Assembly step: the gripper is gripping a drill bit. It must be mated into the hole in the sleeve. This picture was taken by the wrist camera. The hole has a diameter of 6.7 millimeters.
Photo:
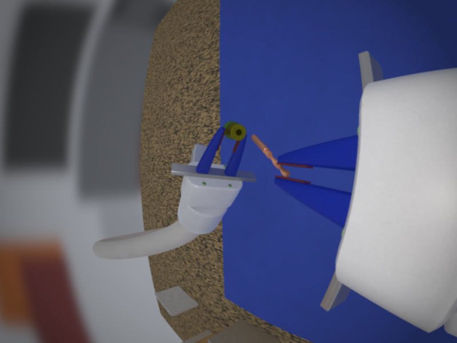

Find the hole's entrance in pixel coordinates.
(238, 132)

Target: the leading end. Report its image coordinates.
(253, 137)

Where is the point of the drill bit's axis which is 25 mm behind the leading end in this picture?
(265, 150)

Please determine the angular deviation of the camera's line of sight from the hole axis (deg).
23

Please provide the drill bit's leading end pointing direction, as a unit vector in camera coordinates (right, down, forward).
[-0.27, -0.56, 0.78]

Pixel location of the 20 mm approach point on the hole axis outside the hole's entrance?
(247, 135)

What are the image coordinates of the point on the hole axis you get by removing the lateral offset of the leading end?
(248, 135)

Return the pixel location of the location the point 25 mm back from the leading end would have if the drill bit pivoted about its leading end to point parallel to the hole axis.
(267, 142)

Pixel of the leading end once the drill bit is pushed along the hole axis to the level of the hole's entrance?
(243, 133)

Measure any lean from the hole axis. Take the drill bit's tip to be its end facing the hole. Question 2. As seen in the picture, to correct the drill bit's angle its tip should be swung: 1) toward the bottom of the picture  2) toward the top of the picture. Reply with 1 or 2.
1

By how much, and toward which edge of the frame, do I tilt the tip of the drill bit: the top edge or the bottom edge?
15° toward the bottom edge

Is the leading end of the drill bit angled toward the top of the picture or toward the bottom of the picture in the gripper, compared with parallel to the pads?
up

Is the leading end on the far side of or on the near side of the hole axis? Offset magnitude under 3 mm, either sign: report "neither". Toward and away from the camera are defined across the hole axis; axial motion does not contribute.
far side

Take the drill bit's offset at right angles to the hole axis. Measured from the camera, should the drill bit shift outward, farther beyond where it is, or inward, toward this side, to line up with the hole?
Inward
